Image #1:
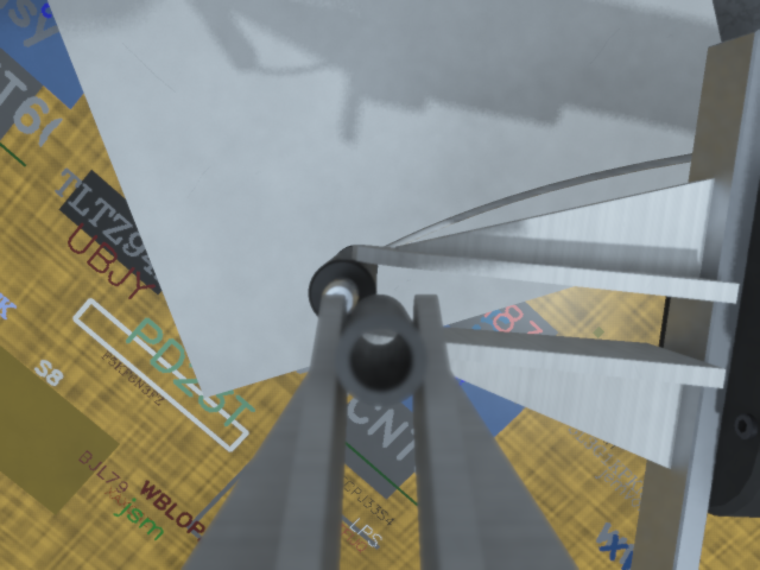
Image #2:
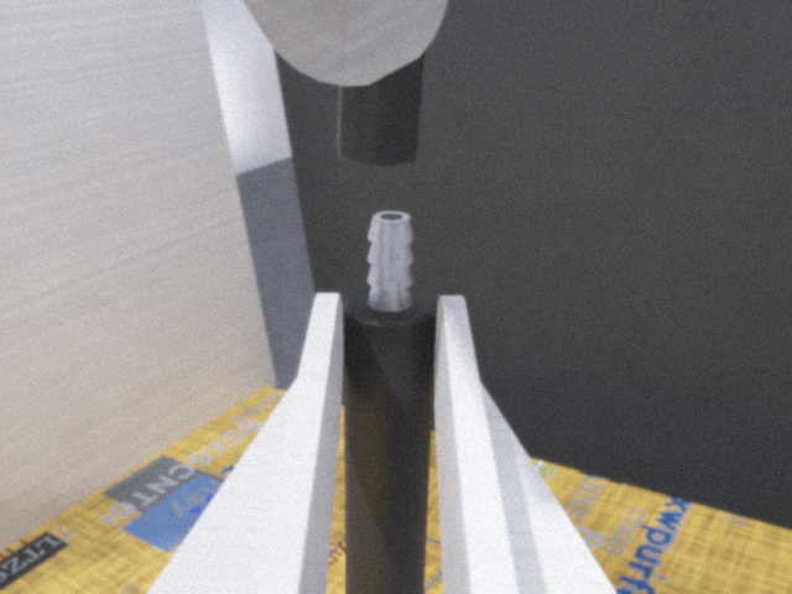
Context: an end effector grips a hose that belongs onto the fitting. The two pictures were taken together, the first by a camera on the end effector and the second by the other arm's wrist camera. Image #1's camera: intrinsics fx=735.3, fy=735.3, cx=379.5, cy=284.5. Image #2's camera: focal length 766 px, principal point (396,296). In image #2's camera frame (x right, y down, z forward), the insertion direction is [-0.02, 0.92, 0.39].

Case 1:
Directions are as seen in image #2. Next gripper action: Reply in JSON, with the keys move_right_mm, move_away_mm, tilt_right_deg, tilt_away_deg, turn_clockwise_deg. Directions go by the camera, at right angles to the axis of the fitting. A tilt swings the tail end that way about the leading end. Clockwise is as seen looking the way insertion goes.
{"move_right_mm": 1.9, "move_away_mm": 7.1, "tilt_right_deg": -3, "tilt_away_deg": 0, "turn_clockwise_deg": 0}
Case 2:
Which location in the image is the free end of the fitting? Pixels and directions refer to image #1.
(338,300)
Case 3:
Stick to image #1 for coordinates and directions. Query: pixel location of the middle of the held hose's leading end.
(379,323)
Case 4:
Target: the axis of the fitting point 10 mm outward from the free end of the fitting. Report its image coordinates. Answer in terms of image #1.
(335,307)
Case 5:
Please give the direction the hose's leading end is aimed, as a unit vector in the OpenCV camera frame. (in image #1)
[-0.01, -0.04, 1.00]
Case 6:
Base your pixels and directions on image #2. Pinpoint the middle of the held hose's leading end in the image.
(376,157)
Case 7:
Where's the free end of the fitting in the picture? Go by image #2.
(391,216)
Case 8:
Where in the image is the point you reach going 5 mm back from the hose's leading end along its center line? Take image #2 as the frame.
(379,114)
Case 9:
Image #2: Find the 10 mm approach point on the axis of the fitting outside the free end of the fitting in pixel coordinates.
(392,140)
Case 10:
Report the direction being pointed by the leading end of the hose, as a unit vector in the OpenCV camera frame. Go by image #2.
[-0.07, 0.92, 0.39]
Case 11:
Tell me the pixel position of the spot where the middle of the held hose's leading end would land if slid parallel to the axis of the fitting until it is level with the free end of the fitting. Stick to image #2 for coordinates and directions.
(375,233)
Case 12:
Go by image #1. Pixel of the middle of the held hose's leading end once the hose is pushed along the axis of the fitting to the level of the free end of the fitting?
(379,316)
